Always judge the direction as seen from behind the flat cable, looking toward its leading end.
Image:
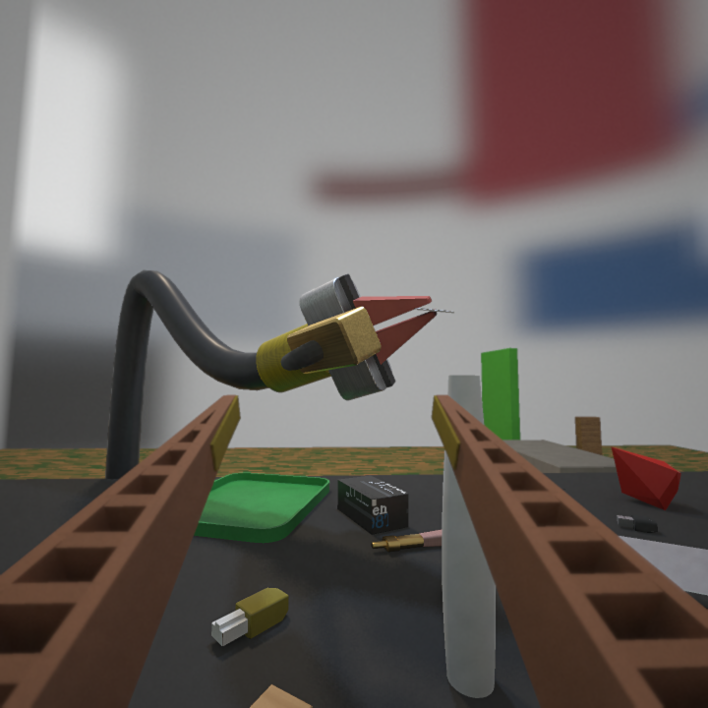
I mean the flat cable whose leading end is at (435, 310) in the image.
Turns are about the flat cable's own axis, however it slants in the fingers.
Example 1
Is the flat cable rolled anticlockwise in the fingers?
yes

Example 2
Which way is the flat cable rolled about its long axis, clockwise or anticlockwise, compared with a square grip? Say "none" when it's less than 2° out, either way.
anticlockwise
